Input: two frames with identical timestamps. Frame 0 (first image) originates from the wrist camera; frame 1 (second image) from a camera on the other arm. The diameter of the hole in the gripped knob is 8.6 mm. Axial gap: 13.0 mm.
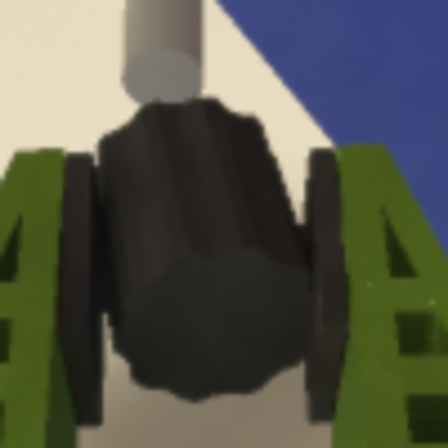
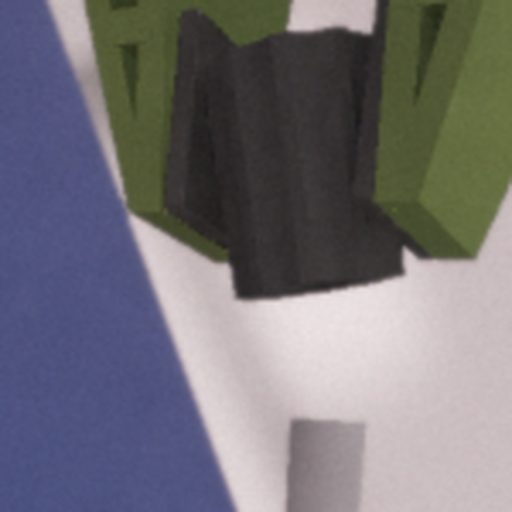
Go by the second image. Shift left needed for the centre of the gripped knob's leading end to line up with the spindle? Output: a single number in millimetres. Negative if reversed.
-1.6

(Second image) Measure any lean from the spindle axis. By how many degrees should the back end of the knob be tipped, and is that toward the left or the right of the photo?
11°, toward the right.

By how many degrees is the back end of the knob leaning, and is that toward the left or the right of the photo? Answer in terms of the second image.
11°, toward the left.

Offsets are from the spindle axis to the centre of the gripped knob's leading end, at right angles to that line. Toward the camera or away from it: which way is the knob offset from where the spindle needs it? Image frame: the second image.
Away

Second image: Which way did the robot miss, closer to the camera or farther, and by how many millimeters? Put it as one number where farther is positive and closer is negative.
+0.9 mm
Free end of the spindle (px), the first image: (163, 80)
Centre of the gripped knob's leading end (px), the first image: (182, 174)
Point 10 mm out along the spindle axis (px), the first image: (162, 151)
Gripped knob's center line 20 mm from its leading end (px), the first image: (218, 325)
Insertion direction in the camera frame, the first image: [-0.02, -0.79, 0.62]
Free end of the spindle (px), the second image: (328, 419)
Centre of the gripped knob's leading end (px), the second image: (320, 287)
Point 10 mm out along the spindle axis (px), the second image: (334, 319)
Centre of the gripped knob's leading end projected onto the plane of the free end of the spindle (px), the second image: (313, 419)
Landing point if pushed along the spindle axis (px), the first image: (181, 80)

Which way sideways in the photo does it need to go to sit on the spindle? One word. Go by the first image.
left

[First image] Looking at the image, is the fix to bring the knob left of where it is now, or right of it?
The fix is to bring it left.
